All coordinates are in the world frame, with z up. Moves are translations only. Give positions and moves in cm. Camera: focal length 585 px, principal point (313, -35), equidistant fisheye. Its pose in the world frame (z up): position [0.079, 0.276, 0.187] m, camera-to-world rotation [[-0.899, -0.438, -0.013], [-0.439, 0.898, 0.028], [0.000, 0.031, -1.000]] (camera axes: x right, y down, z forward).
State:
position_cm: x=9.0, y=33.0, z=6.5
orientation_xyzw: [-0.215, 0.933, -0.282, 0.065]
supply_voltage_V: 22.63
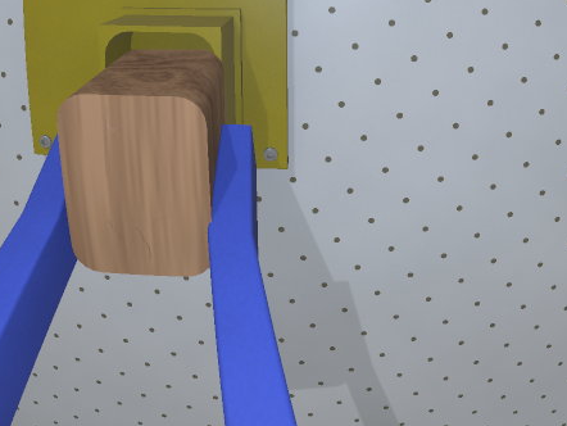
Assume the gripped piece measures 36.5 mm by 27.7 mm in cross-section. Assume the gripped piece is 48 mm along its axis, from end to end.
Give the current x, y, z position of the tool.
x=9.0, y=33.0, z=6.5
